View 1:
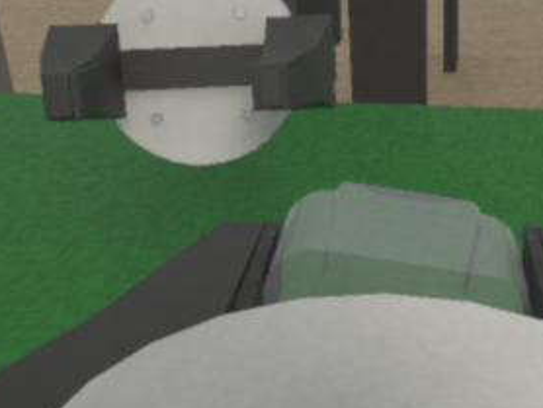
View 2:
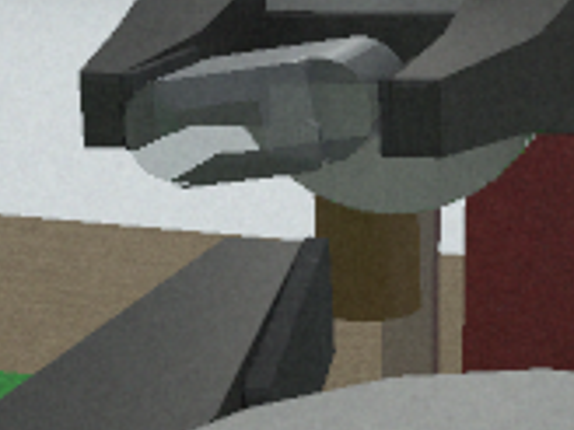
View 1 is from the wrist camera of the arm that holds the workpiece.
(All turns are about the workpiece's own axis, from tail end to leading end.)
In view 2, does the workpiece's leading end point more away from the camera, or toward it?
toward

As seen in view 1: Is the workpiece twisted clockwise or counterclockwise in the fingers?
clockwise

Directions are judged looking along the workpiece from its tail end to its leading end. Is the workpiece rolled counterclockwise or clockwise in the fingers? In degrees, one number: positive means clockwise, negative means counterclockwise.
9

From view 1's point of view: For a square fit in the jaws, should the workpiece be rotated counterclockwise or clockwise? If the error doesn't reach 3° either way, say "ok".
counterclockwise
